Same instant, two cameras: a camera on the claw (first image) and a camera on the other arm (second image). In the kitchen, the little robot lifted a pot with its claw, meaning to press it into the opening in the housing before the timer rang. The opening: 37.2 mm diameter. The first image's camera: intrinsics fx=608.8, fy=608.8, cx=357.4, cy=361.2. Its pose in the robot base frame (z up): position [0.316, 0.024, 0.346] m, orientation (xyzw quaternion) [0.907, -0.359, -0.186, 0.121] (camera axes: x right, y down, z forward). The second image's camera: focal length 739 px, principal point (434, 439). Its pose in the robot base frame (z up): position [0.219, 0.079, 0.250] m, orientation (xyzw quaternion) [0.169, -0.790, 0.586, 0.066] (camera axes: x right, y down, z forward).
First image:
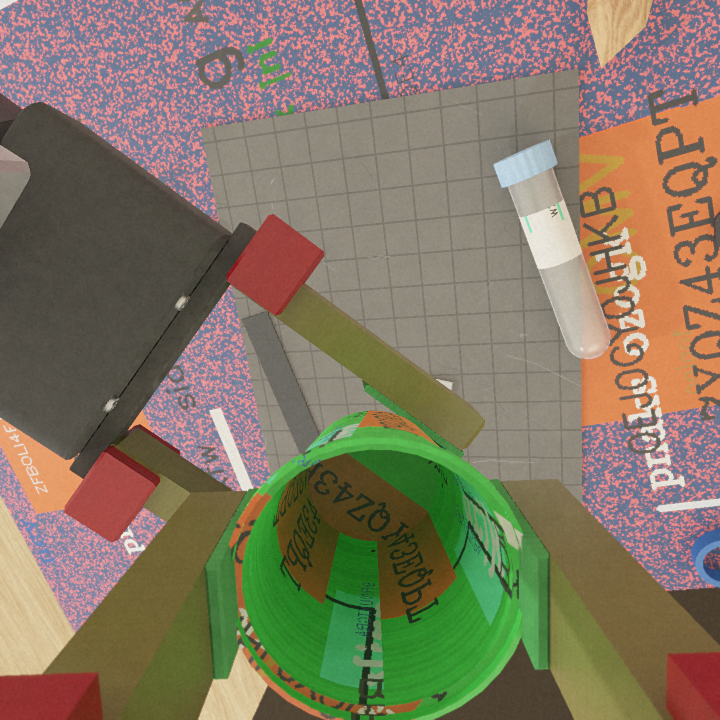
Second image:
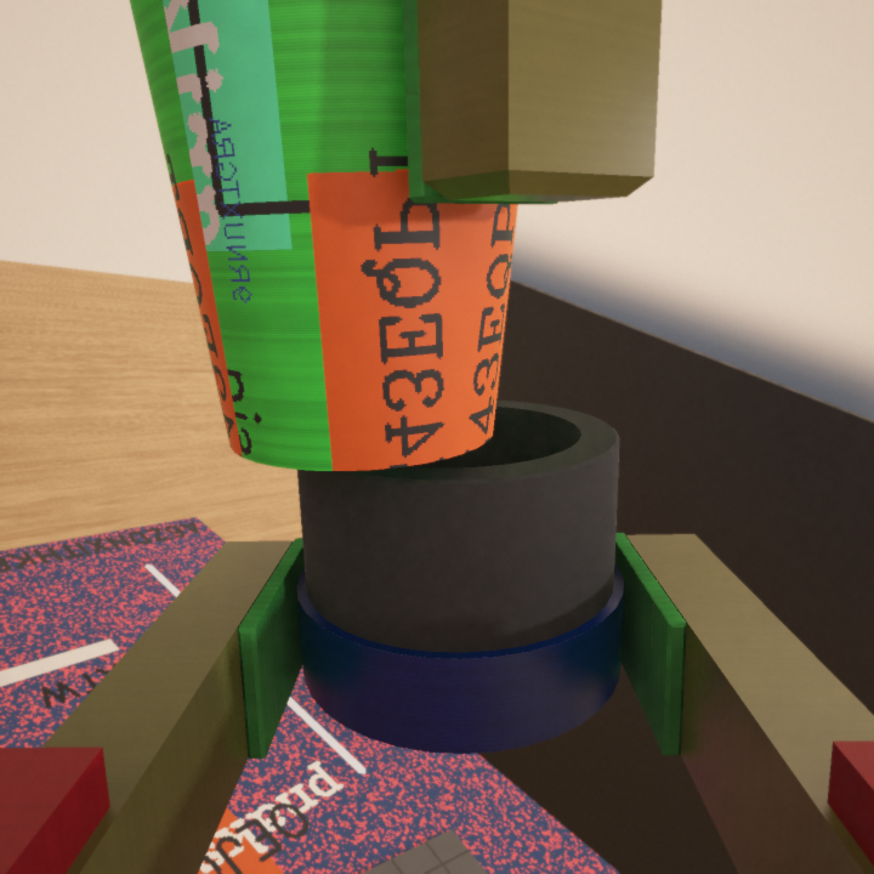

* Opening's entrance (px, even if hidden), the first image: (387, 540)
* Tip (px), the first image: (372, 477)
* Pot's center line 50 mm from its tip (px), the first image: (376, 572)
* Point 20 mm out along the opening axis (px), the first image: (391, 578)
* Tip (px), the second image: (363, 432)
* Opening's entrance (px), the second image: (456, 431)
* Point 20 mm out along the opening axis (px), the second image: (453, 297)
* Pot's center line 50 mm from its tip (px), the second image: (341, 11)
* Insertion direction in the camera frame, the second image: [0.03, 0.97, 0.26]
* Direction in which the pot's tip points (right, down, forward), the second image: [0.03, 0.97, 0.26]
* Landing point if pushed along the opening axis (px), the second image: (365, 459)
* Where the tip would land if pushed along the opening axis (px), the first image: (372, 473)

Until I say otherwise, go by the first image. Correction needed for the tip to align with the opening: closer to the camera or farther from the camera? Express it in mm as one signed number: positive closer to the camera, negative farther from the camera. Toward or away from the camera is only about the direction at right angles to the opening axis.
-18.3

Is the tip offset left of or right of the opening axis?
Left

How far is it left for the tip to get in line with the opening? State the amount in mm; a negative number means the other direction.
-2.7
